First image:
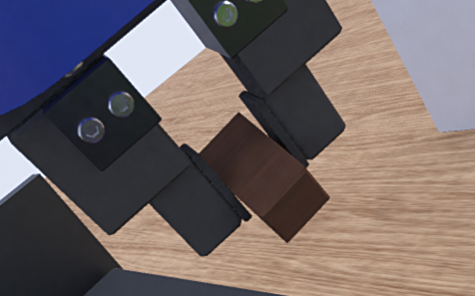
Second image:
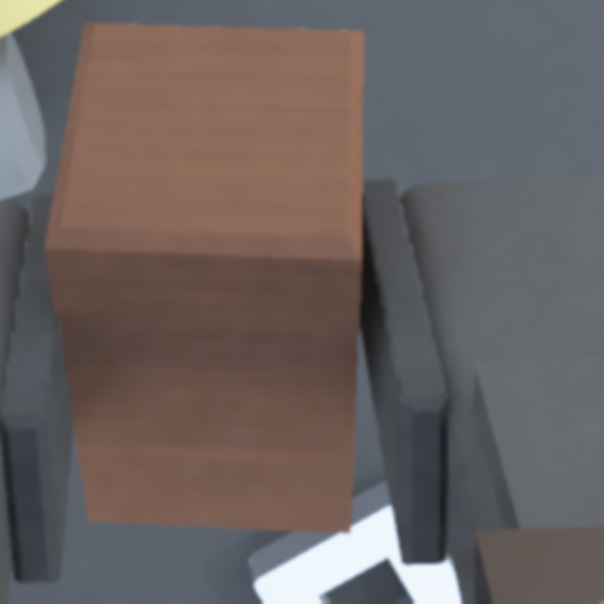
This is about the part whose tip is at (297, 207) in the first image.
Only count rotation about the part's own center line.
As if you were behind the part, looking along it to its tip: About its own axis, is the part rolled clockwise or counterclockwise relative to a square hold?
Clockwise
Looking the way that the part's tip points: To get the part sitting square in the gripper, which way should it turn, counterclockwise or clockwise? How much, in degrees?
Counterclockwise, 6°
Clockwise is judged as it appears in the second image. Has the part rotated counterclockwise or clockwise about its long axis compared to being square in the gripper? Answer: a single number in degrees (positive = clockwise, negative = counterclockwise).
6
